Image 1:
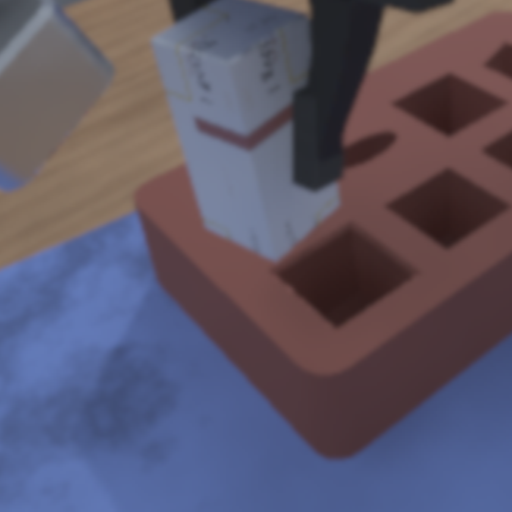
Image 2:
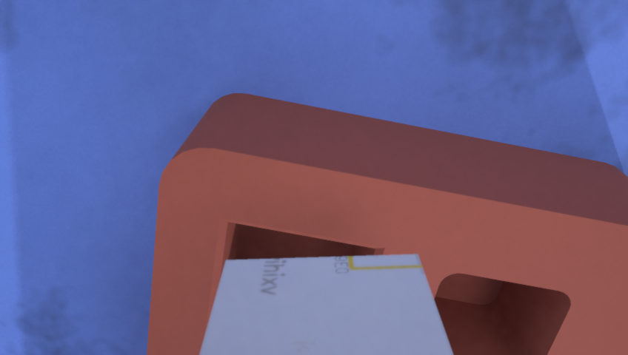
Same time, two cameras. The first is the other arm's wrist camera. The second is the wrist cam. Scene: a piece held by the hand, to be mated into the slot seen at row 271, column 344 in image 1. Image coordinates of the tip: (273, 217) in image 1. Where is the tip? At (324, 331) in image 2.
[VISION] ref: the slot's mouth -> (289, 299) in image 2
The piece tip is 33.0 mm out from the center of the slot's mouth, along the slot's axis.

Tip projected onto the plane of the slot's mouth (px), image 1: (286, 293)
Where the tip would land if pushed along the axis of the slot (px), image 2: (327, 231)
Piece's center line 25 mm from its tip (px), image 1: (258, 151)
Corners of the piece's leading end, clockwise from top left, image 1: (209, 228), (271, 179), (337, 206), (276, 261)
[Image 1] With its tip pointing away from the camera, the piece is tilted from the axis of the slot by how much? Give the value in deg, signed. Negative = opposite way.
-1
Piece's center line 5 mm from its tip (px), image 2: (324, 352)
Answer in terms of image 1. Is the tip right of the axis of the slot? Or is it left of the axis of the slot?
Left
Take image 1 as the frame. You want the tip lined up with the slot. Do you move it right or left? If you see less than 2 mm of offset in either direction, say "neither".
Right
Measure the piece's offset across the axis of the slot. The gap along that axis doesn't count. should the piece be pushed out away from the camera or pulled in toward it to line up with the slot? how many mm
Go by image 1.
pushed out away from the camera, 6.1 mm
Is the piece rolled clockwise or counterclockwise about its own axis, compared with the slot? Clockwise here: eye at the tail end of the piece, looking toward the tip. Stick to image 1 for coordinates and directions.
Counterclockwise
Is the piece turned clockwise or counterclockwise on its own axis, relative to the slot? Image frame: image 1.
Counterclockwise
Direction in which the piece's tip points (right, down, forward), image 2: [0.00, -0.39, 0.92]
